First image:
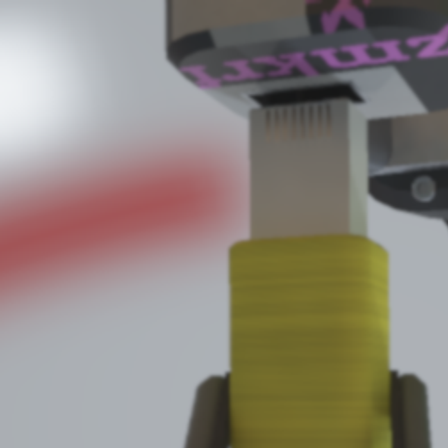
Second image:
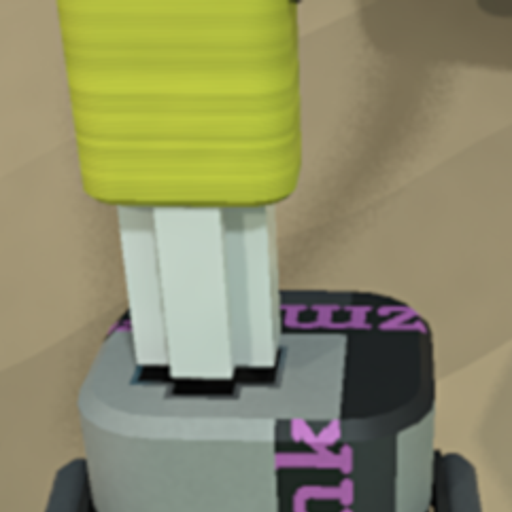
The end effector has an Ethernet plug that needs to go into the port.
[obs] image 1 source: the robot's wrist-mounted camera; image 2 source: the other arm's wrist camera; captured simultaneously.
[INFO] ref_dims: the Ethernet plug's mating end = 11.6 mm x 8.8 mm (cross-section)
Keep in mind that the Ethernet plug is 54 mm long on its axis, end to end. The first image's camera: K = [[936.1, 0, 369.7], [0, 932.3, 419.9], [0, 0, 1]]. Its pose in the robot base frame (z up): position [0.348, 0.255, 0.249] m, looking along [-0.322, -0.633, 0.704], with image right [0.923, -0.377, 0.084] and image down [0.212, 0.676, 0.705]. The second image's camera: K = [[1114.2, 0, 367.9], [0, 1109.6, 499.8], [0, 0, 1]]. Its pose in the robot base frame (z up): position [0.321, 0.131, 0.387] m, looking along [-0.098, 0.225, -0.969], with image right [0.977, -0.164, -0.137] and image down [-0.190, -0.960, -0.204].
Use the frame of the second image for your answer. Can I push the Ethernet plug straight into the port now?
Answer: Yes. It's lined up and straight, so slide it straight in.
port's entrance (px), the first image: [307, 98]
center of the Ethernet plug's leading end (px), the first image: [308, 112]
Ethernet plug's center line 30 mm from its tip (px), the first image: [311, 379]
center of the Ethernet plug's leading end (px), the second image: [211, 350]
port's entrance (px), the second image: [211, 365]
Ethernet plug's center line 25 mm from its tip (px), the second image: [185, 49]
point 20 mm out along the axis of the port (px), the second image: [192, 136]
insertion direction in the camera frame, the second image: [-0.01, 0.83, 0.57]
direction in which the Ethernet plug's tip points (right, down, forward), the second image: [0.00, 0.83, 0.56]
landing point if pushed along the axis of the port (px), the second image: [212, 365]
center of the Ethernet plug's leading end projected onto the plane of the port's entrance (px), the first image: [308, 98]
